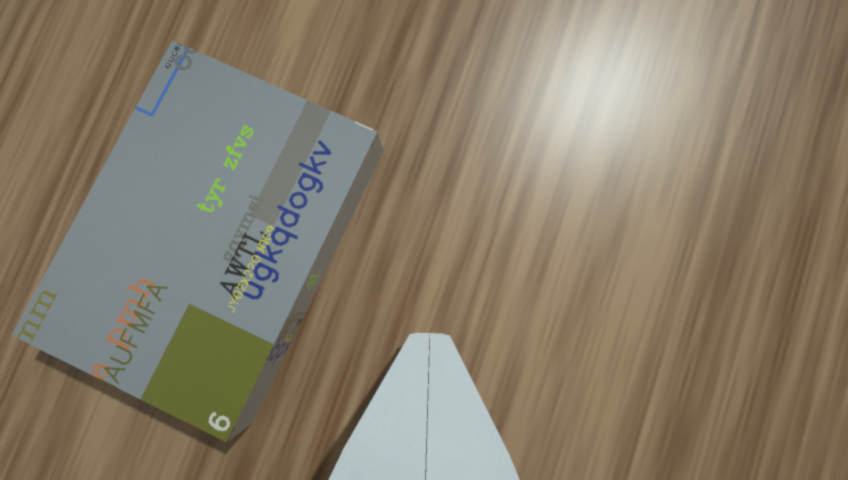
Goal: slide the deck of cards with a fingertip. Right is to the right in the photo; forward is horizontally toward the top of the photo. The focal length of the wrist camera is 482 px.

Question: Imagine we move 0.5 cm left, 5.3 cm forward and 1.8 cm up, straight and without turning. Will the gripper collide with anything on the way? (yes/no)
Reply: no

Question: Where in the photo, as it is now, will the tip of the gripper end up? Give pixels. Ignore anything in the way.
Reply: [408, 113]

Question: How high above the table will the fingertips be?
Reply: 2.6 cm
